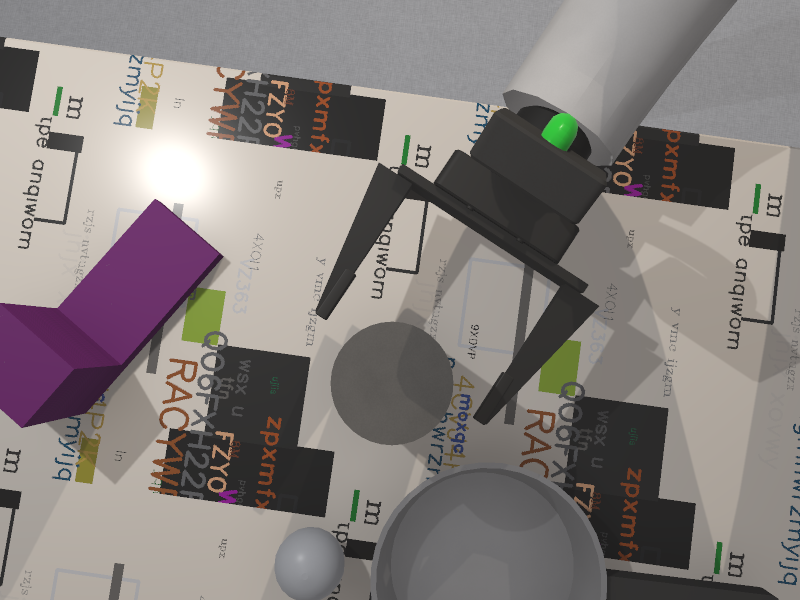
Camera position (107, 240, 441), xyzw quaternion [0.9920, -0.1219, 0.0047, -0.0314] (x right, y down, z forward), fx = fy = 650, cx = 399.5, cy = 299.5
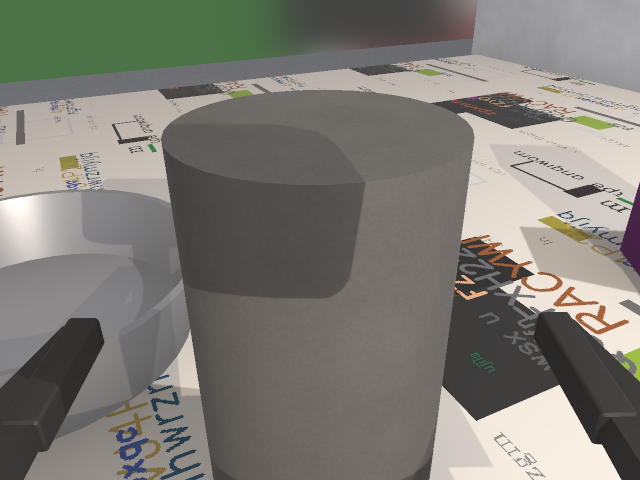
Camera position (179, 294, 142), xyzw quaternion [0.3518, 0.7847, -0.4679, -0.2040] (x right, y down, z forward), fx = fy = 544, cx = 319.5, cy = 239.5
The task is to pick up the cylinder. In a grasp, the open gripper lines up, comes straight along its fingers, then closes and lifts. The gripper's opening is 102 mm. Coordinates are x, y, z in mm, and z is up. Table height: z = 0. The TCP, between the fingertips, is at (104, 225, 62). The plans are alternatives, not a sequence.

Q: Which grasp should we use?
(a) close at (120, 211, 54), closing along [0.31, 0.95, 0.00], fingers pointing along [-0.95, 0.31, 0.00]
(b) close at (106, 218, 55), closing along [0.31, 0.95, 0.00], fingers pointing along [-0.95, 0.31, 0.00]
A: (b)

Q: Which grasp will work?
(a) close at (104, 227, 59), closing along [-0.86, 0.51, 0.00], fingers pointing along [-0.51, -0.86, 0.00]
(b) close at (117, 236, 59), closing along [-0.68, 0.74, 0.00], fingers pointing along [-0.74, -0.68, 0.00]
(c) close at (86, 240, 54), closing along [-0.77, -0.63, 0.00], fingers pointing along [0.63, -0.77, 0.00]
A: (a)

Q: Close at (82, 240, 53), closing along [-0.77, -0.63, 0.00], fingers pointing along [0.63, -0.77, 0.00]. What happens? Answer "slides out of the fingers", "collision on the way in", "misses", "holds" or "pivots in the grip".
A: slides out of the fingers
